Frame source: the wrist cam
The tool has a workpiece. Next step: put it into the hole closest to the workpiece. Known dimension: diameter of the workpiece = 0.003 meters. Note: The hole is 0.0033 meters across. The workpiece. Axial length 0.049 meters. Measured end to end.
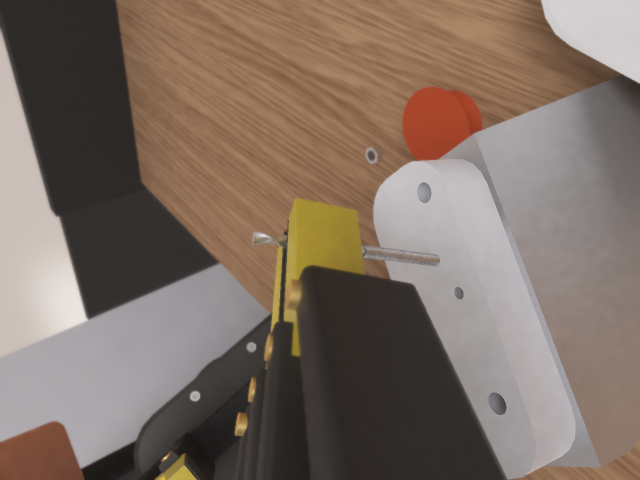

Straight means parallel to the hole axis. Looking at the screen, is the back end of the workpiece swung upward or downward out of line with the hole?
upward

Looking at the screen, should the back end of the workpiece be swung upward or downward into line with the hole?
downward

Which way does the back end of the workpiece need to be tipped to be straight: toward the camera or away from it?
The back end needs to be tipped toward the camera.

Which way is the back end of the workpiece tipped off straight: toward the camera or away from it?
The back end is tipped away from the camera.

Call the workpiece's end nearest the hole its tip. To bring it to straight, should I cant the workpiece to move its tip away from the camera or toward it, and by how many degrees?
Tip away from the camera, 3.0°

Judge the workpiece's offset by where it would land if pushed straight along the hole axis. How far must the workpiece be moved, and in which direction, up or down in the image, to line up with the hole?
9.3 mm down

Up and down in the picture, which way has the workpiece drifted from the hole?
Up

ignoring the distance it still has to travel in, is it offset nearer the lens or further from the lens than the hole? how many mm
nearer the lens, 2.3 mm

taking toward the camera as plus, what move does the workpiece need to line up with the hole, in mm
-2.3 mm

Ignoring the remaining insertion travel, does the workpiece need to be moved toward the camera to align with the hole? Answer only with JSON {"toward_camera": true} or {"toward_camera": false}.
{"toward_camera": false}
